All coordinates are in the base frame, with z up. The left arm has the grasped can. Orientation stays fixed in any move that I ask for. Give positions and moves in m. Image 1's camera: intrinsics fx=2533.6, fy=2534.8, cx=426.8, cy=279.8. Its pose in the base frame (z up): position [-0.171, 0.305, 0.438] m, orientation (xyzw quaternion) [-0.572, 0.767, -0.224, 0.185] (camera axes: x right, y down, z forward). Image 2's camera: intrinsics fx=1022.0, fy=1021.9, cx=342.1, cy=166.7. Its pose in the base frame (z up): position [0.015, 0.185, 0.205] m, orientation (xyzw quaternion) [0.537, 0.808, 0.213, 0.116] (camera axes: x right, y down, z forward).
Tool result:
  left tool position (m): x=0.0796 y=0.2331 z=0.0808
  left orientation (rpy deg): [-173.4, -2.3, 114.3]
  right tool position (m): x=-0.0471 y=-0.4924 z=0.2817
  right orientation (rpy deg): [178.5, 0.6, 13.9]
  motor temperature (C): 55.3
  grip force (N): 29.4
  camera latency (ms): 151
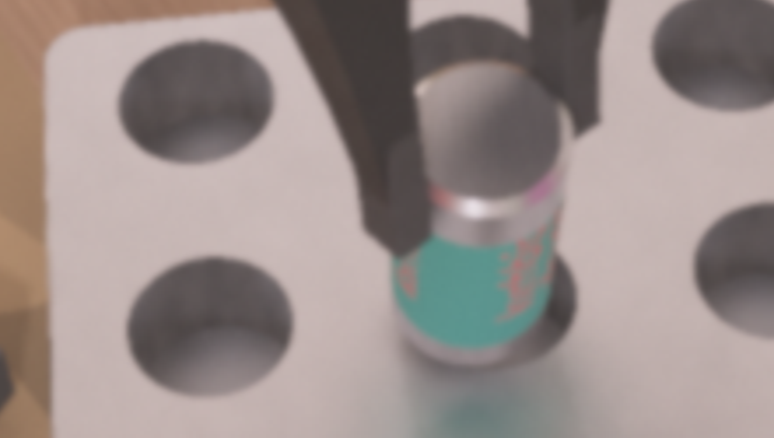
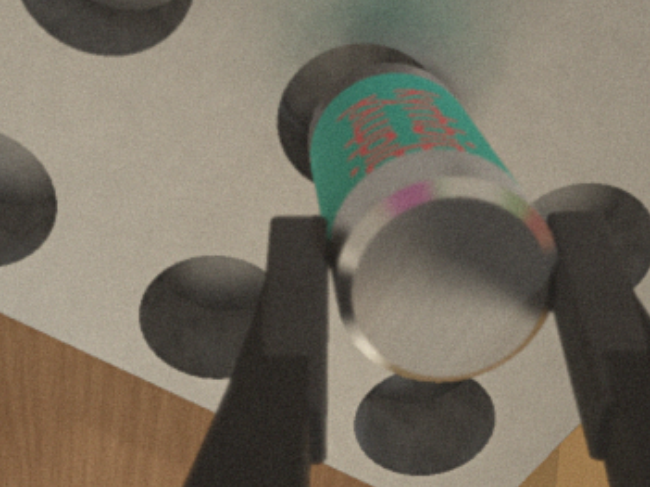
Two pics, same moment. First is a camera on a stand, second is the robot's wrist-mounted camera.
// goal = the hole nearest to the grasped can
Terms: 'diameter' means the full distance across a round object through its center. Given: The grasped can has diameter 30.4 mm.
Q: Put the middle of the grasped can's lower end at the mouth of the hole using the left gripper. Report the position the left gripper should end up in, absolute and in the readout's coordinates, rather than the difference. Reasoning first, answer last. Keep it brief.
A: Now at x=0.0796 y=0.2331 z=0.0808
Move by x=-0.0002 y=-0.0052 z=-0.0022
x: 0.0796 - 0.0002 = 0.0794
y: 0.2331 - 0.0052 = 0.2279
z: 0.0808 - 0.0022 = 0.0786
Answer: x=0.0794 y=0.2279 z=0.0786
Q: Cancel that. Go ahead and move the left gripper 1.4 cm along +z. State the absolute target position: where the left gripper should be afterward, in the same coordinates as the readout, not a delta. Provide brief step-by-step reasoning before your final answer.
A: Now at x=0.0796 y=0.2331 z=0.0808
Move by x=0.0000 y=0.0000 z=0.0140
x: 0.0796 + 0.0000 = 0.0796
y: 0.2331 + 0.0000 = 0.2331
z: 0.0808 + 0.0140 = 0.0948
Answer: x=0.0796 y=0.2331 z=0.0948
